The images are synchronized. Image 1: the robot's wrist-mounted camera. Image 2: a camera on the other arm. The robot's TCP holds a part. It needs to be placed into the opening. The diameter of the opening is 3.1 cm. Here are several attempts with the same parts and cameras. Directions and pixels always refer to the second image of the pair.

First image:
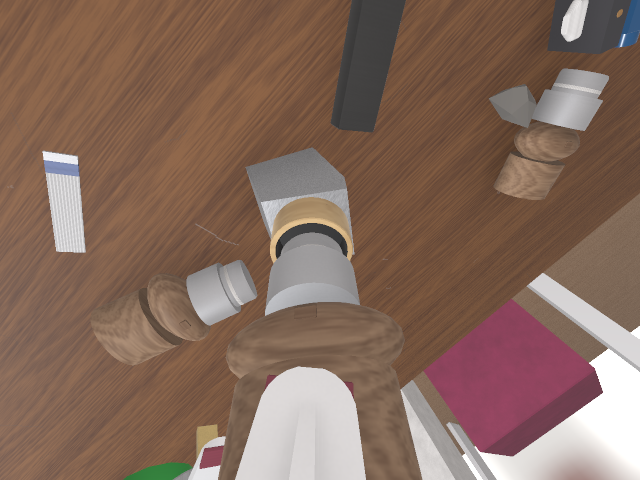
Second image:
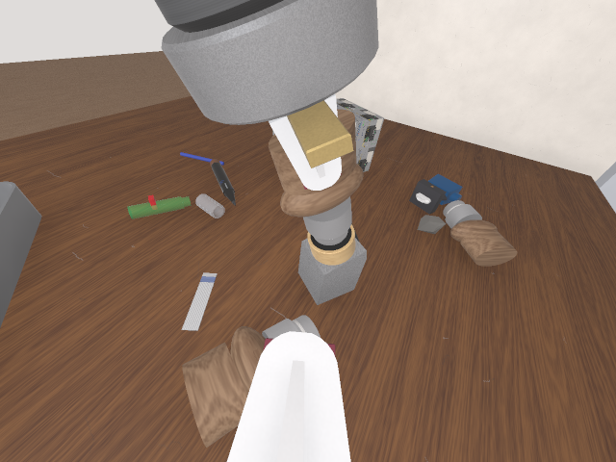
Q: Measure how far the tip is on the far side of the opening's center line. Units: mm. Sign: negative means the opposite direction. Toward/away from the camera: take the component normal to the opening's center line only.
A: 0.0
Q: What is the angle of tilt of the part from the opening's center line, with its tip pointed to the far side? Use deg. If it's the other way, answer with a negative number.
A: 0
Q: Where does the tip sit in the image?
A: (330, 231)
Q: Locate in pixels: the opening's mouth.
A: (330, 233)
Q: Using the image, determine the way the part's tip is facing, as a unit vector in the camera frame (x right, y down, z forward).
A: [0.18, 0.61, 0.77]

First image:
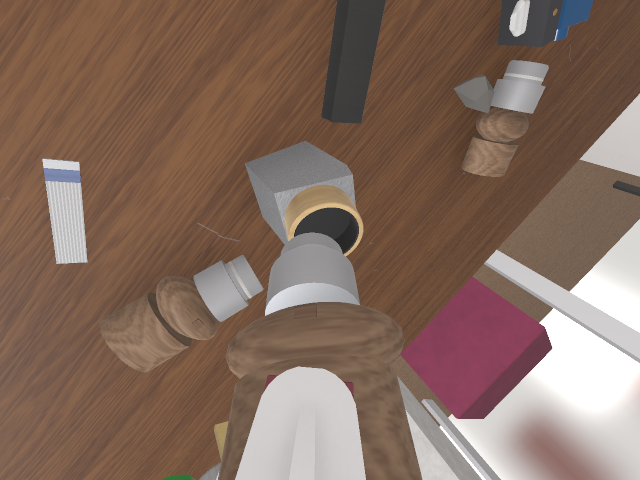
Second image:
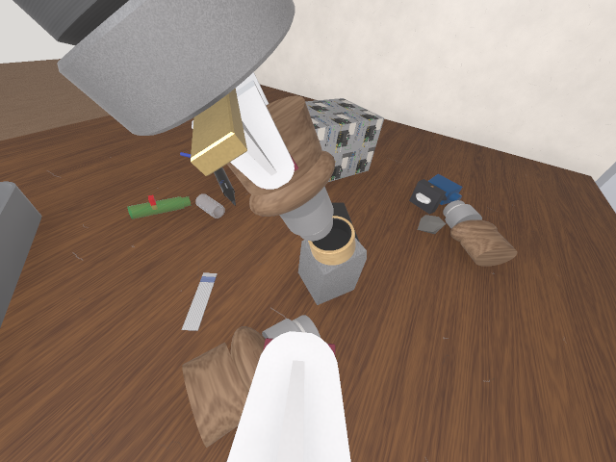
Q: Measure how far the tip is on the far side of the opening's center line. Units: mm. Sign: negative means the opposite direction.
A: -1.0
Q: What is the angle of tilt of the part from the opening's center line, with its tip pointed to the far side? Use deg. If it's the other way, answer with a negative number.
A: 2
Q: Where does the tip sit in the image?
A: (315, 225)
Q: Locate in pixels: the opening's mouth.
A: (330, 233)
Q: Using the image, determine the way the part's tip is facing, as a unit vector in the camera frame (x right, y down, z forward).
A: [0.33, 0.55, 0.77]

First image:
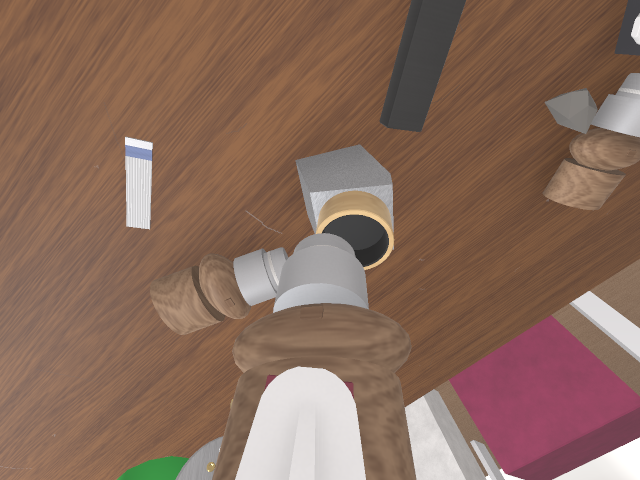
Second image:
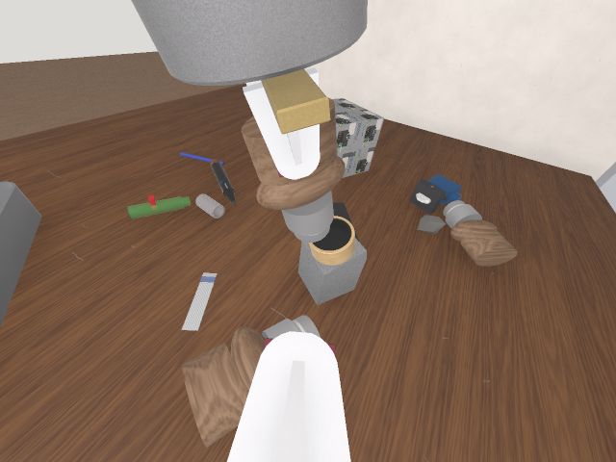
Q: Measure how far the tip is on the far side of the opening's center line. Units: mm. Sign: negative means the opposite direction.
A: -1.1
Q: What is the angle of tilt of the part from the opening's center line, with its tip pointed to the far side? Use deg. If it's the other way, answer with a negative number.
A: -1
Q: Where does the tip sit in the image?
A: (311, 228)
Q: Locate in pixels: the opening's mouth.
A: (330, 233)
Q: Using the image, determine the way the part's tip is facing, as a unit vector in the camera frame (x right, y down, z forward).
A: [0.14, 0.63, 0.76]
